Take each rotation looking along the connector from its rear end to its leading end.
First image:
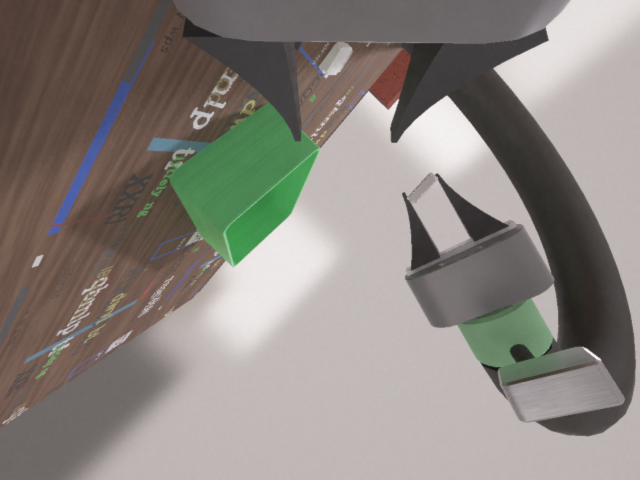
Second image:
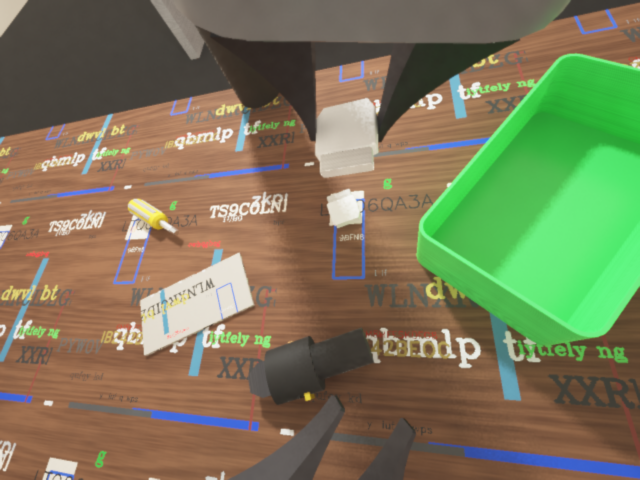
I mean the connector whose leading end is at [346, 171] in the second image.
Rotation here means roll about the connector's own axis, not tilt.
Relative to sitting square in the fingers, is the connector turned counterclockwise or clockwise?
Clockwise
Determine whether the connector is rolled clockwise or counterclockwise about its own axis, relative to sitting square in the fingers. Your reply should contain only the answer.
Clockwise
